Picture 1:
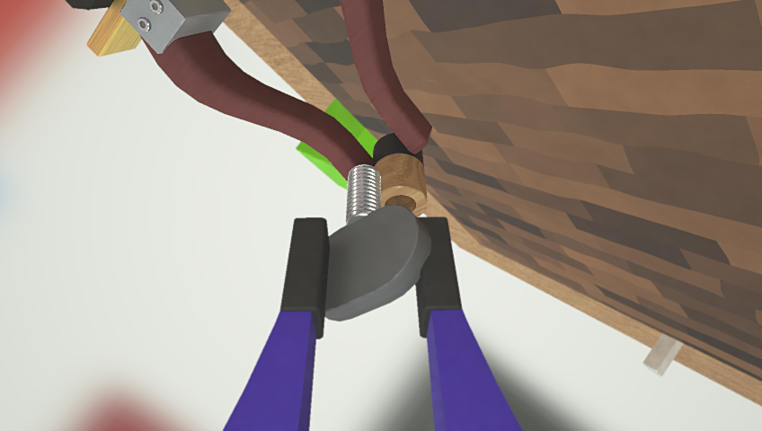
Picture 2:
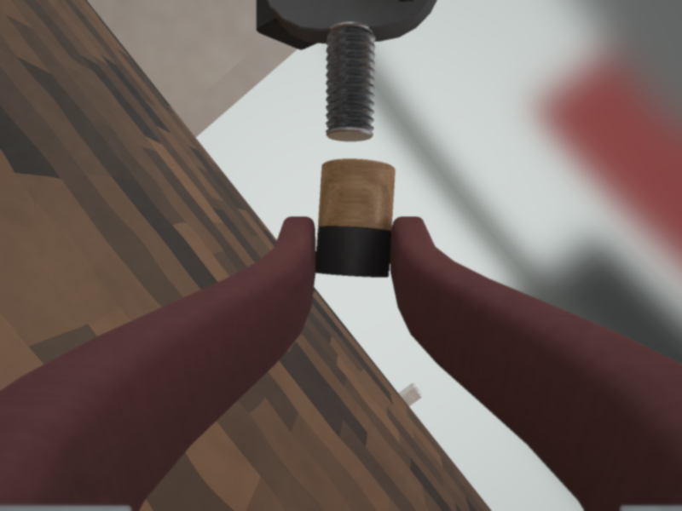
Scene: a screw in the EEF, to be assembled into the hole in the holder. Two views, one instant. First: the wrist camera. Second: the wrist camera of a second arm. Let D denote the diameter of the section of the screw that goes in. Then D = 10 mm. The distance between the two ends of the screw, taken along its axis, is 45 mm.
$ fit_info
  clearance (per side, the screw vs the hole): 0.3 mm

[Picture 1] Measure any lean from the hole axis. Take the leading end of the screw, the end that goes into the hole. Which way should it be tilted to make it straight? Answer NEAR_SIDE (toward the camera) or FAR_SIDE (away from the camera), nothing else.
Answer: NEAR_SIDE
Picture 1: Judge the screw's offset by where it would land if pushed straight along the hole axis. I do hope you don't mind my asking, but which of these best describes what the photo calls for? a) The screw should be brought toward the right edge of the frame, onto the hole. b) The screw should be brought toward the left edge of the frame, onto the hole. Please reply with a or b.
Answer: a
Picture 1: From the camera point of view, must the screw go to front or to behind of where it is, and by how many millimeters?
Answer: To behind, 16 mm
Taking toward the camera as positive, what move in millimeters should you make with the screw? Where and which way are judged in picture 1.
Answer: -16 mm
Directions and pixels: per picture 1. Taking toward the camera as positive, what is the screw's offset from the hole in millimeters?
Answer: 16 mm
